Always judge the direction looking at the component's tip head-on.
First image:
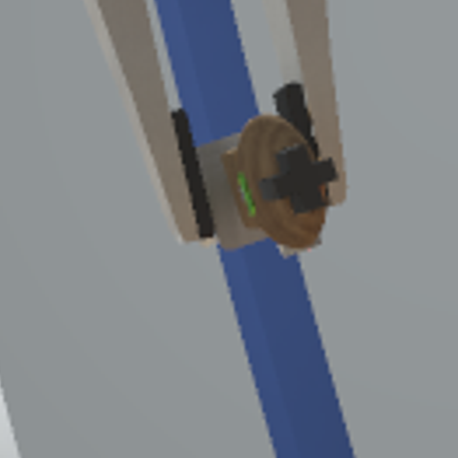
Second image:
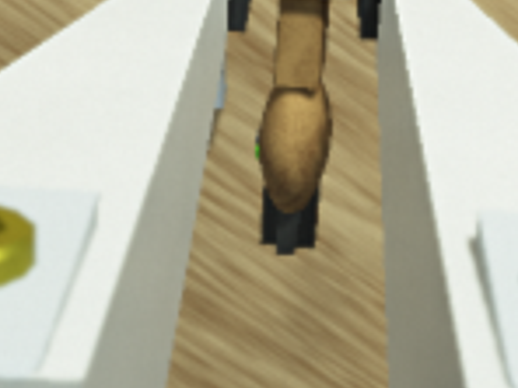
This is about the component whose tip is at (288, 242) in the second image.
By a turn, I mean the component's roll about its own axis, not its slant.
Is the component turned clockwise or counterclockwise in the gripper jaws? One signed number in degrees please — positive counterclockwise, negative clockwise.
5
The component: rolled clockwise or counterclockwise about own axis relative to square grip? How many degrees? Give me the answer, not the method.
5° counterclockwise
